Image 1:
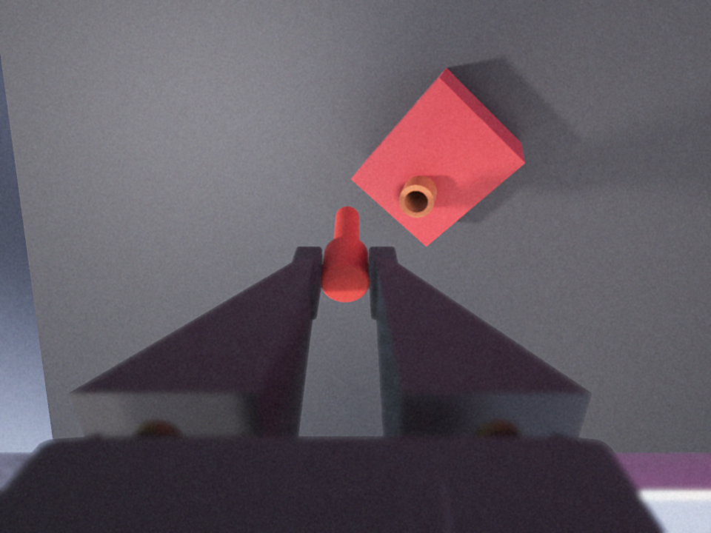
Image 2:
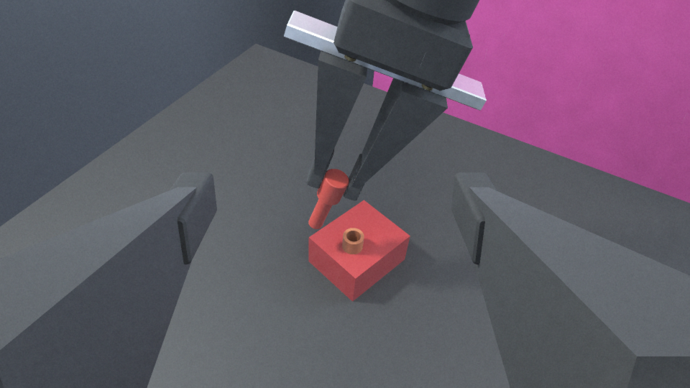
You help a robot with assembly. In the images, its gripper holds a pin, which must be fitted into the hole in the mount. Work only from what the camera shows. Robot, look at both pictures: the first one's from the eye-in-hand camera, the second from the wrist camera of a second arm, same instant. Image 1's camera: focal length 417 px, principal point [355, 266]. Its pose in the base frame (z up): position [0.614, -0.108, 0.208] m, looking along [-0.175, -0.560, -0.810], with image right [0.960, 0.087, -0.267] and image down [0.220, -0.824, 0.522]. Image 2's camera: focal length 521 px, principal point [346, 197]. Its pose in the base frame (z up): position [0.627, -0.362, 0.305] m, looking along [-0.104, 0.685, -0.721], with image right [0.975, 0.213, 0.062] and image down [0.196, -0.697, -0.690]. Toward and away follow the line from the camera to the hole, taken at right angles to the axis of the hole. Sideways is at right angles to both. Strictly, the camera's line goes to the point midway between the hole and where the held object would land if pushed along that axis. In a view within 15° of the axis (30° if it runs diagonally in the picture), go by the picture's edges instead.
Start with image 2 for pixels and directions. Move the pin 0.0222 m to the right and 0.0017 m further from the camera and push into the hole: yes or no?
No. Tilt the pin's rear end 15 degrees to the left and 2 degrees further from the camera, pivoting on its tip. Then make that move, and guide it straight in.
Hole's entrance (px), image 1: [416, 201]
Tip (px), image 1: [347, 216]
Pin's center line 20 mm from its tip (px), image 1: [346, 246]
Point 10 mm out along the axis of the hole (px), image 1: [411, 213]
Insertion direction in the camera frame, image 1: [0.27, -0.52, 0.81]
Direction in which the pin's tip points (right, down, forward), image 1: [0.00, -0.55, 0.83]
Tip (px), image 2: [315, 223]
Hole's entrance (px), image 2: [353, 236]
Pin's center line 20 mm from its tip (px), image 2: [325, 201]
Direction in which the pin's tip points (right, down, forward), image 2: [-0.32, 0.62, 0.72]
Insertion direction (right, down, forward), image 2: [-0.06, 0.69, 0.72]
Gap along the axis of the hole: 0.0108 m
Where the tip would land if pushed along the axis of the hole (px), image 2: [315, 235]
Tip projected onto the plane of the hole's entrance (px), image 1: [355, 204]
